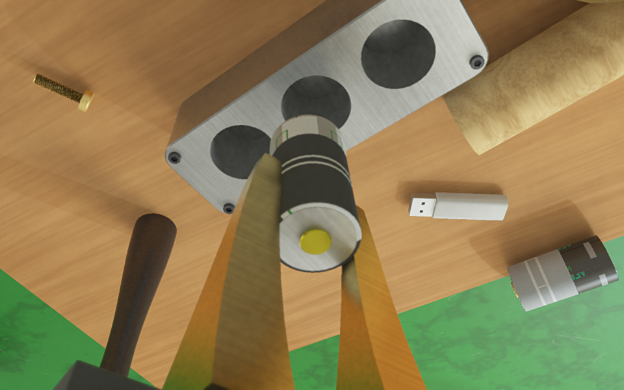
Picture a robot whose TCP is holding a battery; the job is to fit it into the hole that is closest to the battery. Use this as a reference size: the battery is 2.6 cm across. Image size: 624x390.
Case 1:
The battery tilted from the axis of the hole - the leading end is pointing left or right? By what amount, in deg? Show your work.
Leading end at (306, 146)
50 mm back along its center line: (315, 240)
If it were straight, that would be at (308, 246)
The difference has a component of 7.6 px right
At about 3.55 px/mm, that's 7.6 / 3.55 = 2.1 mm
Its back end leans asin(2.1 / 50) = 2° that way, so its leading end points left
Answer: left, 2 degrees
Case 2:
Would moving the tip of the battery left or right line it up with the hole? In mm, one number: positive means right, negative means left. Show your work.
Leading end at (306, 146), hole at (316, 107)
Gap along the axis ≈ 23.6 mm
Pushed straight in, it lands at (306, 112)
Its miss has a component of 9.8 px left
Scale that way ≈ 2.61 px/mm
Offset = 9.8 / 2.61 = 3.8 mm
Answer: 3.8
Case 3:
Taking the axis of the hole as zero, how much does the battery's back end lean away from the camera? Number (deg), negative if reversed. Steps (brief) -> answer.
Leading end at (306, 146)
50 mm back along its center line: (315, 240)
If it were straight, that would be at (308, 246)
The difference has a component of 6.0 px closer to the camera
At about 2.56 px/mm, that's 6.0 / 2.56 = 2.3 mm
Its back end leans asin(2.3 / 50) = 3° that way, so its leading end points farther from the camera
Answer: -3
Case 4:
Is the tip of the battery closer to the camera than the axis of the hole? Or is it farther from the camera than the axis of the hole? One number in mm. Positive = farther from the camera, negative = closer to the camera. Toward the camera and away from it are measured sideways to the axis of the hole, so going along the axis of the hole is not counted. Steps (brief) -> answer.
Leading end at (306, 146), hole at (316, 107)
Gap along the axis ≈ 23.6 mm
Pushed straight in, it lands at (306, 112)
Its miss has a component of 4.6 px farther from the camera
Scale that way ≈ 2.27 px/mm
Offset = 4.6 / 2.27 = 2.0 mm
Answer: 2.0
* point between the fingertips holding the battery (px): (312, 184)
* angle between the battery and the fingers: 5 degrees
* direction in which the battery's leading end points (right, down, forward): [-0.06, -0.59, 0.80]
